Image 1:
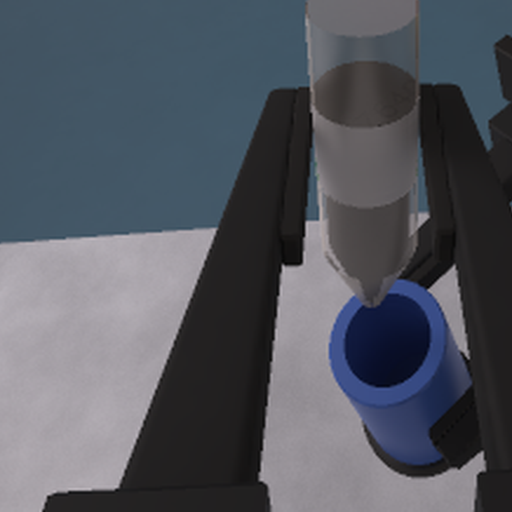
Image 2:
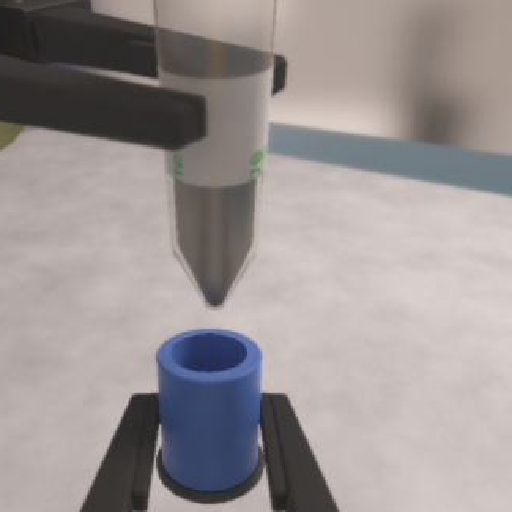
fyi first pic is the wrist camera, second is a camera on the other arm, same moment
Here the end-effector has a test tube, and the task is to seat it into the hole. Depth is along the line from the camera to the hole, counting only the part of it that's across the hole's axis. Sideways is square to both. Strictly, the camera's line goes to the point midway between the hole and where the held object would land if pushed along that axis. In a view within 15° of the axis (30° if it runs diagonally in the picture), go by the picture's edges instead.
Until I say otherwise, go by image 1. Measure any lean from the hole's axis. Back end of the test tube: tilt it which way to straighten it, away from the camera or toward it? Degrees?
Toward the camera, 3°
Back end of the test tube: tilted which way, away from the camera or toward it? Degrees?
Away from the camera, 3°
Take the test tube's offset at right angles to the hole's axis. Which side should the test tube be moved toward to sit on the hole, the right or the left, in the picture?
left
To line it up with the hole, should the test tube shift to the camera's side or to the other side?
the camera's side
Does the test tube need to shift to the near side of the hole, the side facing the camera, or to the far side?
near
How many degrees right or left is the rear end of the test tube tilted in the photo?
17° right.
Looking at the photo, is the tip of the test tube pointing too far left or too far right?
It's pointing too far left.
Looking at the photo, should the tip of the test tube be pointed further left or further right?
It should be pointed further right.
